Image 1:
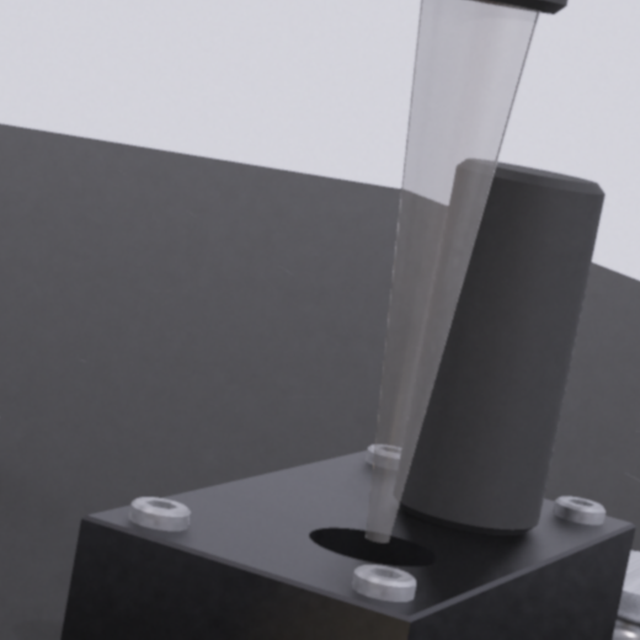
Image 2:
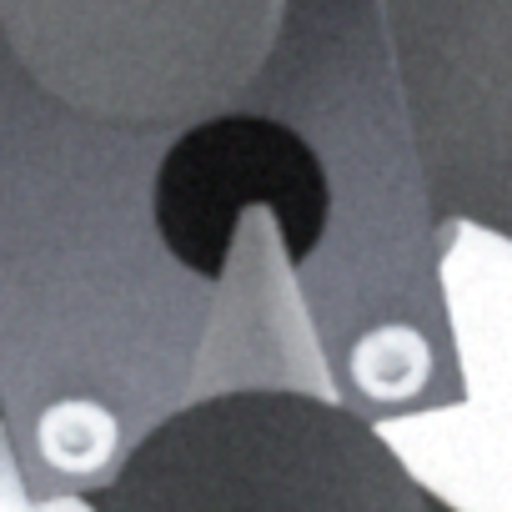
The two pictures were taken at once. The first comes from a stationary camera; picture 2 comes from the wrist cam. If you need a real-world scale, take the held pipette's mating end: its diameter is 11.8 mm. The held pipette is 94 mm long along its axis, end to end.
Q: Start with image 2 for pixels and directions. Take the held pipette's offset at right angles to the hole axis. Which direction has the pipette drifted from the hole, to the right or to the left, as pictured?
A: It has drifted to the right.

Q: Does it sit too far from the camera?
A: Yes.

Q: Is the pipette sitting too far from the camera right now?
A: Yes

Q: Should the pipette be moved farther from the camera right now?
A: No
